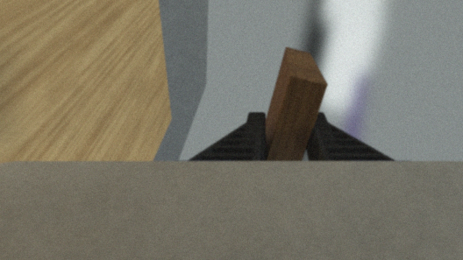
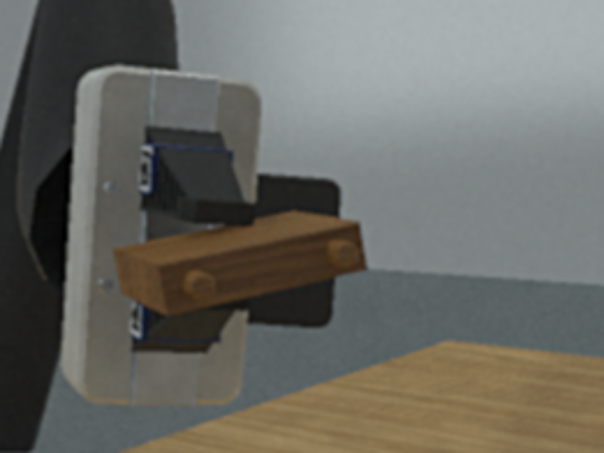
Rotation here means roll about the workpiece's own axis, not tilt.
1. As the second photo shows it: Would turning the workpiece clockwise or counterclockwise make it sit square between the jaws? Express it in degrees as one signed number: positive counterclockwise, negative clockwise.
-15

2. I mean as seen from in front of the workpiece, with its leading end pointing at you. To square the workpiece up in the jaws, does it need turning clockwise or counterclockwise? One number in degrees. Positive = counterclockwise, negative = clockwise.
-15
